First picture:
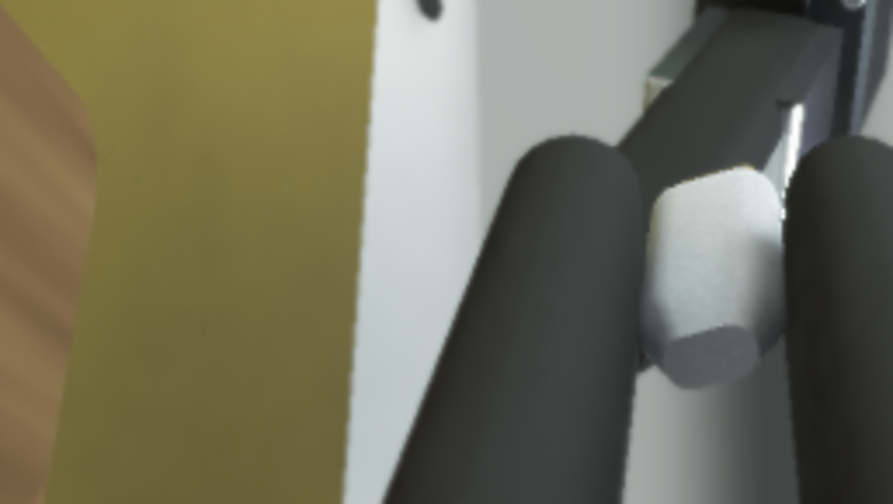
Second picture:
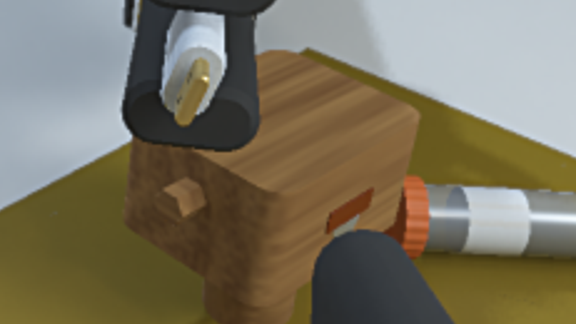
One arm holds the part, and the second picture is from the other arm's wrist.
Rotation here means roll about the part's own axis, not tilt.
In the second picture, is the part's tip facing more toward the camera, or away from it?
toward
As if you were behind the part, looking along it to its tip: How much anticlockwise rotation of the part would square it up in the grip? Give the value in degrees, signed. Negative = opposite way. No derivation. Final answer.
-17
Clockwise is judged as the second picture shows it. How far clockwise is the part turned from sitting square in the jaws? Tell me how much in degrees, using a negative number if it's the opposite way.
17
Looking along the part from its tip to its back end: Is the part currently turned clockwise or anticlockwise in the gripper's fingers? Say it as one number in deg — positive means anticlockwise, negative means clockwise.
-17
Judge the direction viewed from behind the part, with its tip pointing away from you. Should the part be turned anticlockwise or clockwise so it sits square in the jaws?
clockwise
